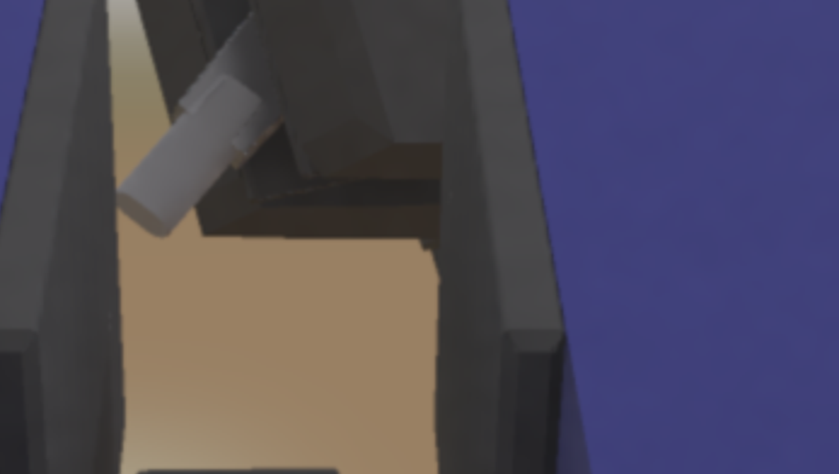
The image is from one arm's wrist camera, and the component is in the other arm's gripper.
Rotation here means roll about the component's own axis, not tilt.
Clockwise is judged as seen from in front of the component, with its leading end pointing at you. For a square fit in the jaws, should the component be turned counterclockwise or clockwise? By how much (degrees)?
Clockwise, 19°
